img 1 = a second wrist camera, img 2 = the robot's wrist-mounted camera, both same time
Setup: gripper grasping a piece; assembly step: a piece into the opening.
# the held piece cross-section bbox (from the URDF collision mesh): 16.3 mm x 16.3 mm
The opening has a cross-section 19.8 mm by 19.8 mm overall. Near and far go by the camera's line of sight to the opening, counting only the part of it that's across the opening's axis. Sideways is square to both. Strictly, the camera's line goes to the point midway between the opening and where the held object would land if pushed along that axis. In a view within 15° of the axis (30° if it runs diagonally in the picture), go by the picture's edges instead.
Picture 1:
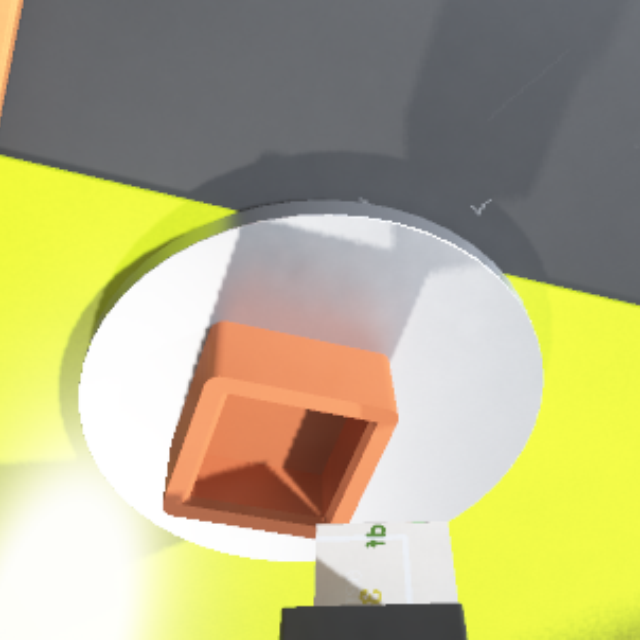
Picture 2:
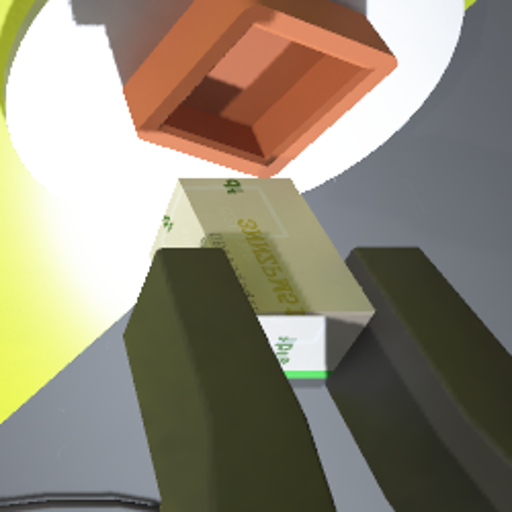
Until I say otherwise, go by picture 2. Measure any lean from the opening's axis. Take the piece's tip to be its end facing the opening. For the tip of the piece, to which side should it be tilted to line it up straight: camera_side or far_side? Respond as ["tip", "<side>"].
["tip", "camera_side"]

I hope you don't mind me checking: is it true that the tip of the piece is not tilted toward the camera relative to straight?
Yes

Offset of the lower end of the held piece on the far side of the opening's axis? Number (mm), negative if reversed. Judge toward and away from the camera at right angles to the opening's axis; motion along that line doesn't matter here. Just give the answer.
7.5

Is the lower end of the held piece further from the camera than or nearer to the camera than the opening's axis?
further

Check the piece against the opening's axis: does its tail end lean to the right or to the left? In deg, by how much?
right, 4°

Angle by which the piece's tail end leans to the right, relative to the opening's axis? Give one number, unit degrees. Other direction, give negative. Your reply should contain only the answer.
4

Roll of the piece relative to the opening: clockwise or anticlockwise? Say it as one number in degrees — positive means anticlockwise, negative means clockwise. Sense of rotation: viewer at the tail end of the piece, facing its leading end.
21

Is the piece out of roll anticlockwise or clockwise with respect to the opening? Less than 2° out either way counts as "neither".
anticlockwise
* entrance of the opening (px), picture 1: (278, 464)
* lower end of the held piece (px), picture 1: (383, 565)
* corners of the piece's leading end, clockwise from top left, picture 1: (316, 521), (447, 518), (445, 606), (322, 609)
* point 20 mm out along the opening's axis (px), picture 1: (278, 610)
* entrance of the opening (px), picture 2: (261, 100)
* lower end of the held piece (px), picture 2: (215, 216)
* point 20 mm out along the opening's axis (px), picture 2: (312, 199)
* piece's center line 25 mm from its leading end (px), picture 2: (284, 353)
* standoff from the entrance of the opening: 11.7 mm
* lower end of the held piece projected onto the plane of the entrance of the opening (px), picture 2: (193, 161)
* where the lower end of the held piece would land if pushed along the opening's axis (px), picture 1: (373, 485)

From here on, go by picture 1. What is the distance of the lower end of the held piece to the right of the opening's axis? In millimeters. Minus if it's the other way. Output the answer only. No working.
13.0
